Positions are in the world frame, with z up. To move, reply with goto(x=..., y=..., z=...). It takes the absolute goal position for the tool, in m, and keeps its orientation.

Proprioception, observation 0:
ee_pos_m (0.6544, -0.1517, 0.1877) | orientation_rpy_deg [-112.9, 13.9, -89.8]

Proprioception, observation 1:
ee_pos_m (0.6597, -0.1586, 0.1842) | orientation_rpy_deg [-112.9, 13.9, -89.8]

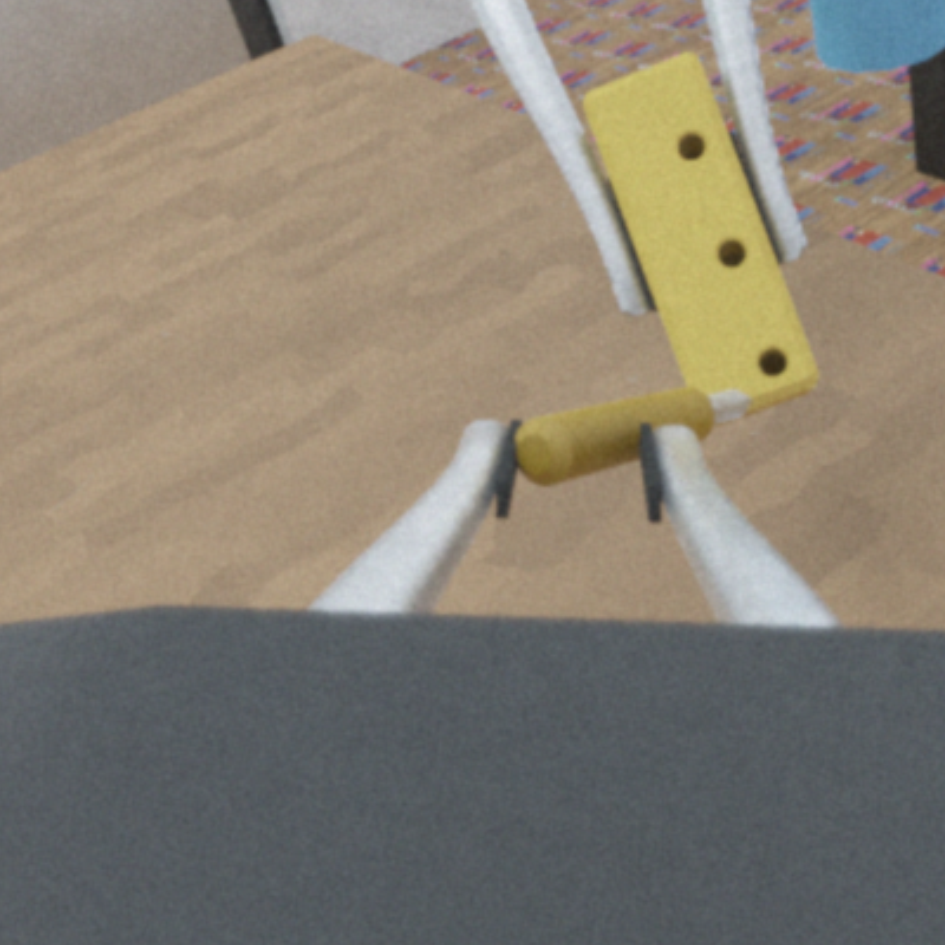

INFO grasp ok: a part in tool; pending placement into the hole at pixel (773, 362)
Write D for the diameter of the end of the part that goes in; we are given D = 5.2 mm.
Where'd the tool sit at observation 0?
(0.6544, -0.1517, 0.1877)
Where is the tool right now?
(0.6597, -0.1586, 0.1842)
